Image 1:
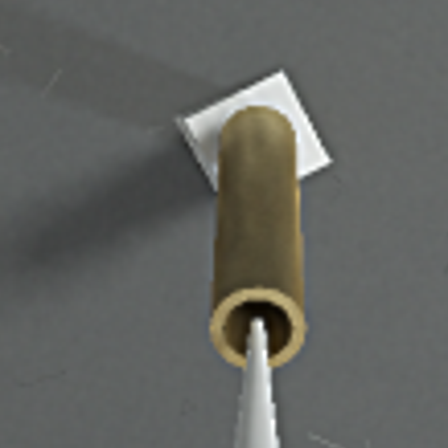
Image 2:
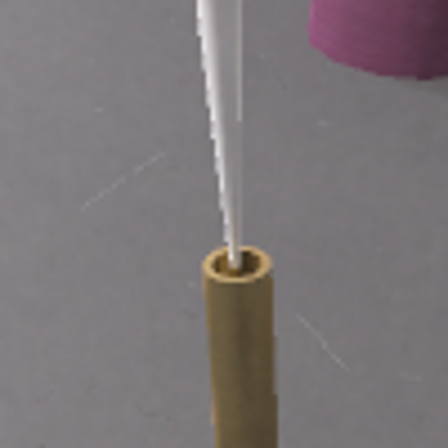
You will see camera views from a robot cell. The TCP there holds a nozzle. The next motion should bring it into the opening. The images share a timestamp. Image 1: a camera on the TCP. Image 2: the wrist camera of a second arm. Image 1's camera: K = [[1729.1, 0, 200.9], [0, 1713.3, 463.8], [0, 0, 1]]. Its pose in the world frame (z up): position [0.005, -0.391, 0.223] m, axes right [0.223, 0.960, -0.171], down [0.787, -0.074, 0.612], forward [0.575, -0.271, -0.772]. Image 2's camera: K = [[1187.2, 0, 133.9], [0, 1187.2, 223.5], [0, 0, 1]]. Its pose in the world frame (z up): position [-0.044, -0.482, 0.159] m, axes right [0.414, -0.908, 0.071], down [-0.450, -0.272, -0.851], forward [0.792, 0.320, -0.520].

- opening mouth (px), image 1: (257, 329)
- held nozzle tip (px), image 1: (257, 324)
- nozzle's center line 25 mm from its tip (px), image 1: (256, 439)
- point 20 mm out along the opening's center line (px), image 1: (257, 420)
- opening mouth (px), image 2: (236, 263)
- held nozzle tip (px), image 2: (234, 265)
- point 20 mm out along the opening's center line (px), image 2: (230, 152)
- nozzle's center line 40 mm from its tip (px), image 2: (221, 30)
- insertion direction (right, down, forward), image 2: [0.09, 0.86, 0.50]
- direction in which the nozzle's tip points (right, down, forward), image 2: [0.09, 0.86, 0.50]
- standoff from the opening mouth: 0 mm
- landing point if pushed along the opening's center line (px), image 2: (234, 266)
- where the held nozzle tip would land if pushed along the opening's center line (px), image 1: (257, 323)
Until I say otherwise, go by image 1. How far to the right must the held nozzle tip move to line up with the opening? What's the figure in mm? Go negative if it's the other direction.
0
